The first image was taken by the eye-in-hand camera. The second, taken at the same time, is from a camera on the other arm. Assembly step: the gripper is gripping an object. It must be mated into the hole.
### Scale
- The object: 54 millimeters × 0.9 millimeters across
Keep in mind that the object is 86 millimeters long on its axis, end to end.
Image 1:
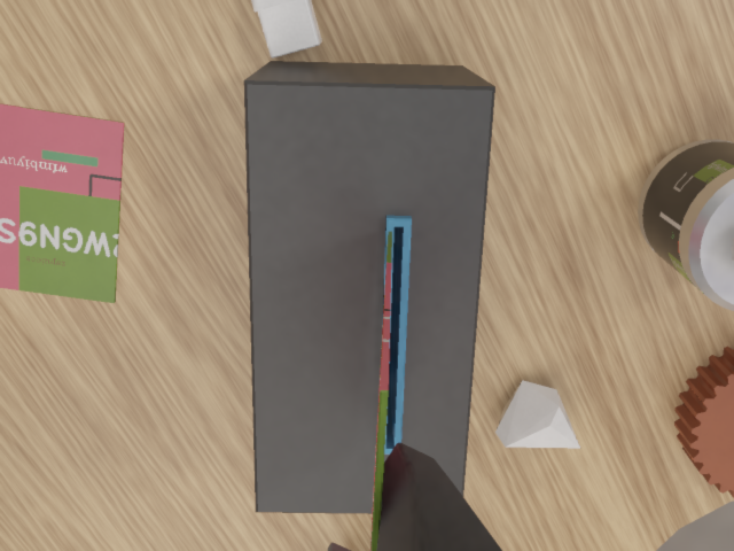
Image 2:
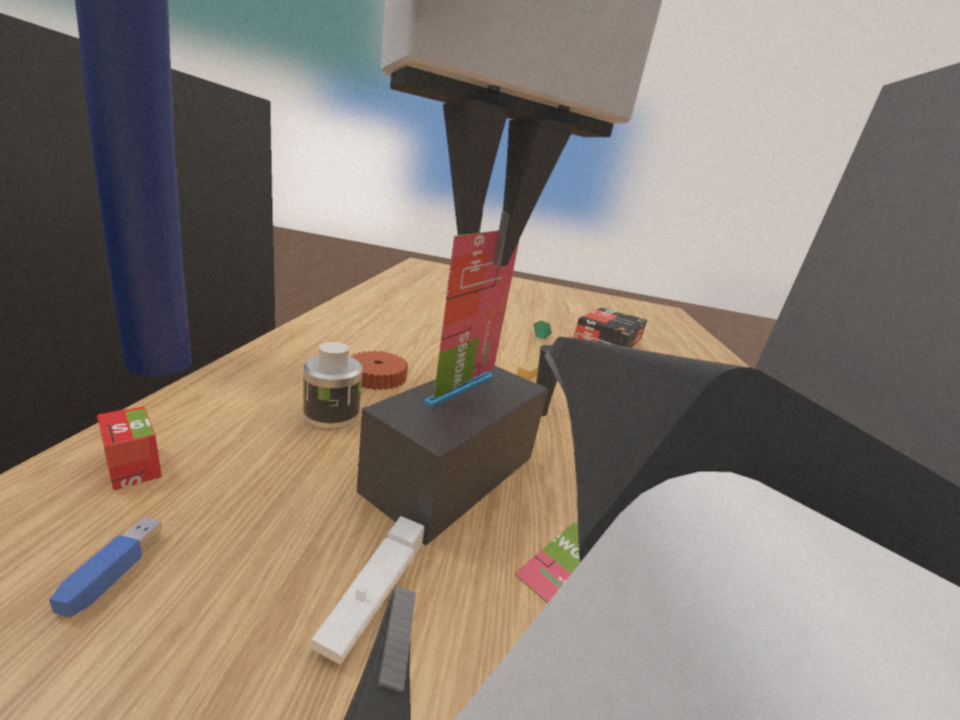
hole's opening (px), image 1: [394, 343]
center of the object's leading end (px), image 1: [383, 349]
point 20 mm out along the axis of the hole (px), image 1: [398, 384]
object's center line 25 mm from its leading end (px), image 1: [381, 395]
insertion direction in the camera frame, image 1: [-0.01, -0.33, 0.94]
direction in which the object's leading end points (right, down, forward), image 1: [0.04, -0.25, 0.97]
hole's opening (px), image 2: [461, 385]
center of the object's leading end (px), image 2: [466, 382]
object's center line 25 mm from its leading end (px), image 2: [472, 343]
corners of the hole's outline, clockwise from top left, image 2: [429, 399], [486, 373], [489, 374], [431, 400]
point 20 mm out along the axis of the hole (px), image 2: [466, 354]
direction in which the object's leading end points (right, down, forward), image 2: [-0.15, 0.87, 0.47]
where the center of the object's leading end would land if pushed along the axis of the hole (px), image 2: [465, 387]
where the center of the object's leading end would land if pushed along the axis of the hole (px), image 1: [382, 343]
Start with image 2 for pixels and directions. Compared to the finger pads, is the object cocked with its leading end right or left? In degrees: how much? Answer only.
right, 3 degrees
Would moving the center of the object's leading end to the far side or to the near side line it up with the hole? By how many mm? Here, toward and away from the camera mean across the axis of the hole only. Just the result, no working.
far side, 1.4 mm
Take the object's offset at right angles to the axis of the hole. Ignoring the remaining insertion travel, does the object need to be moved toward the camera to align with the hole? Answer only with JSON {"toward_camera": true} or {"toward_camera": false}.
{"toward_camera": false}
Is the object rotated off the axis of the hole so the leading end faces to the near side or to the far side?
far side
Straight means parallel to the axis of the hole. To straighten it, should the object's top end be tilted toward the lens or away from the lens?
Away from the lens, 5 degrees.
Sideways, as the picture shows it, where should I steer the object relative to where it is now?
Further left
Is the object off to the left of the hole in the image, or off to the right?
It's off to the right.
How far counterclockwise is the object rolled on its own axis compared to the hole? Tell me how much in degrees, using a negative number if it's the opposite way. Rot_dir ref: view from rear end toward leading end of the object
-1
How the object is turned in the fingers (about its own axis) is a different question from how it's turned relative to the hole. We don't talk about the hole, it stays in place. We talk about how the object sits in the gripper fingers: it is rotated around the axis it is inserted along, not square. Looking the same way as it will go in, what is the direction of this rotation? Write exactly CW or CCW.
CCW
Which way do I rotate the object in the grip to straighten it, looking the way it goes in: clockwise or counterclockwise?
clockwise
